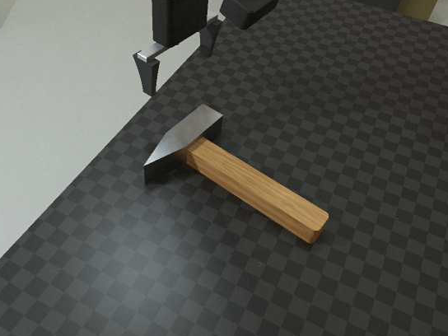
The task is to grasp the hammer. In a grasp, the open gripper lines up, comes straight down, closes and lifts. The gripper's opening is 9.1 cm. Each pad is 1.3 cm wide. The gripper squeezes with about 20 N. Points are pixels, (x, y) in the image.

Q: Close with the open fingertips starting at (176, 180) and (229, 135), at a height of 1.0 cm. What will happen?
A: It's held firmly, and lifts cleanly.
